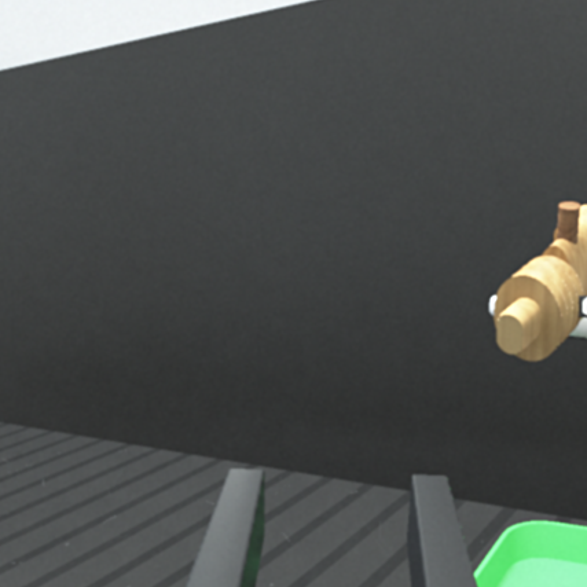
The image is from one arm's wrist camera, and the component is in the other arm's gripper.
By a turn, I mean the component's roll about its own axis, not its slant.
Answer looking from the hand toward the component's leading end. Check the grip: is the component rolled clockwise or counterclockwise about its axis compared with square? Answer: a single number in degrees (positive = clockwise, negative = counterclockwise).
-15

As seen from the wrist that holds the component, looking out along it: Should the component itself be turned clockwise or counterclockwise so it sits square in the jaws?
Clockwise
